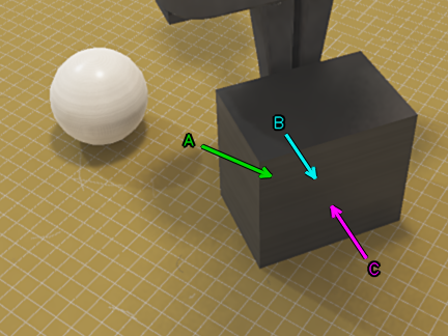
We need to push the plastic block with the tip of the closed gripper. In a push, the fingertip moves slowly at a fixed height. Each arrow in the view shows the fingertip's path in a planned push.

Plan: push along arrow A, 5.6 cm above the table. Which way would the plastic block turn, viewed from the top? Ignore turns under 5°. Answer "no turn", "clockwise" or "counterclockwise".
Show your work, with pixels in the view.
The push goes from (202, 146) to (269, 175).
In the view, it goes mostly right.
The center of mass is at (311, 157). Projected to the push's height, it's at (312, 128).
The push's line passes below the center of mass.
Pushing right, below the center of mass, turns it counterclockwise.
Answer: counterclockwise
